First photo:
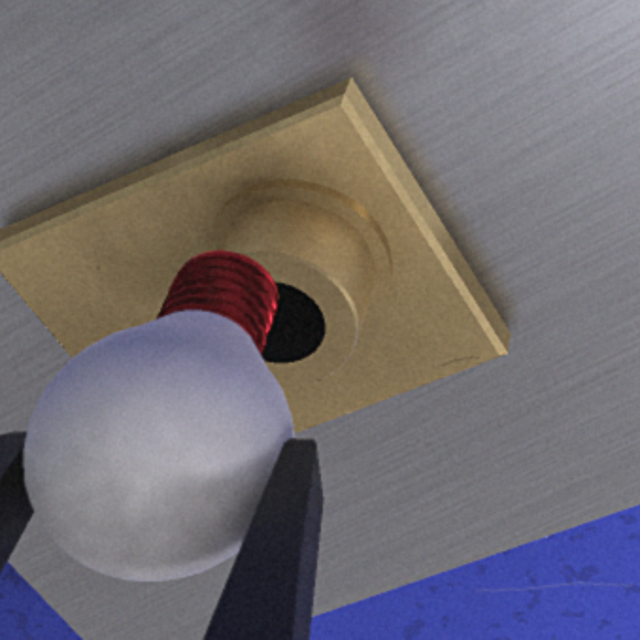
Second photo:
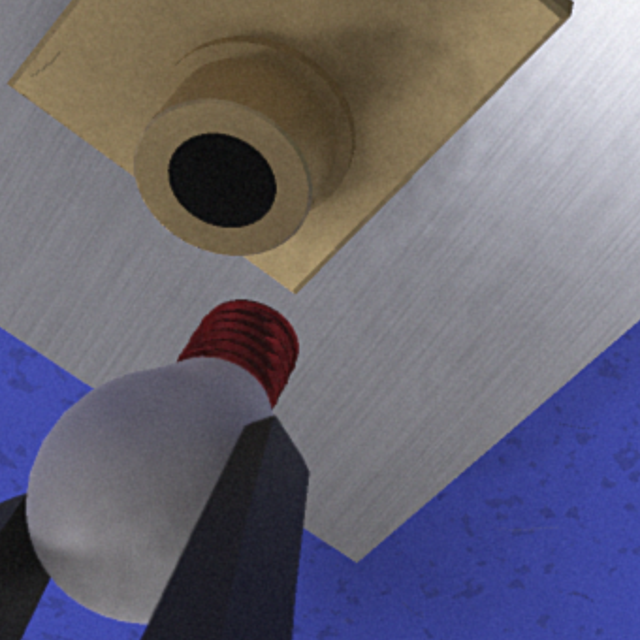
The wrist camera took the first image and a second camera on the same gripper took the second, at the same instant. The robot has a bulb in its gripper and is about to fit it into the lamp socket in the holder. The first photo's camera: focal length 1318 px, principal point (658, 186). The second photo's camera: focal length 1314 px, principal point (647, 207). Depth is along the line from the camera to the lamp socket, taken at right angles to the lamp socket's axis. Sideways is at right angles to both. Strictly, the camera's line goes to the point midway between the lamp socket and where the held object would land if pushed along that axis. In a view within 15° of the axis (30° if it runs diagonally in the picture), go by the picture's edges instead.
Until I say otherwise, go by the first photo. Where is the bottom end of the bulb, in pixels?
(227, 290)

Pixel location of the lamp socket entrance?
(274, 323)

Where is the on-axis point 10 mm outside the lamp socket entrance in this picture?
(255, 370)

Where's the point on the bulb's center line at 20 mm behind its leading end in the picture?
(181, 404)

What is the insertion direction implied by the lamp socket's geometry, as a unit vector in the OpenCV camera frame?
[-0.01, -0.50, 0.87]

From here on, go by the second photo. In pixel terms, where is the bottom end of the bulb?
(251, 339)

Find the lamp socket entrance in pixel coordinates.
(222, 181)

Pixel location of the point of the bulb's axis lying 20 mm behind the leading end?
(188, 449)

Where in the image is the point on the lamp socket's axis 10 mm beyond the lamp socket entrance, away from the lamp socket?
(195, 222)

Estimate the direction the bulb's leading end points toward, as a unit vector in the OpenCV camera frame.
[0.06, -0.48, 0.87]

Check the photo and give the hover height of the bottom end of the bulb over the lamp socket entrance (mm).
13.8

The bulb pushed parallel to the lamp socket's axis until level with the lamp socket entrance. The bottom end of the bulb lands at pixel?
(282, 276)

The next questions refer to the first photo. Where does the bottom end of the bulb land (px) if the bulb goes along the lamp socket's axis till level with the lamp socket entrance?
(257, 227)

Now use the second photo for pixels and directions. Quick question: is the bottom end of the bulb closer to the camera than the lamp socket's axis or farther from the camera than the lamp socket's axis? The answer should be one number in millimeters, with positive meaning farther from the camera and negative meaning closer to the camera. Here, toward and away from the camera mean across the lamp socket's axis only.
8.4

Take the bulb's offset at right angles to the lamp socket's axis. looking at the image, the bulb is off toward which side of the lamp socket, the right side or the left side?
the right side

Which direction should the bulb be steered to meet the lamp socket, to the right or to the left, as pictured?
It should be steered to the left.
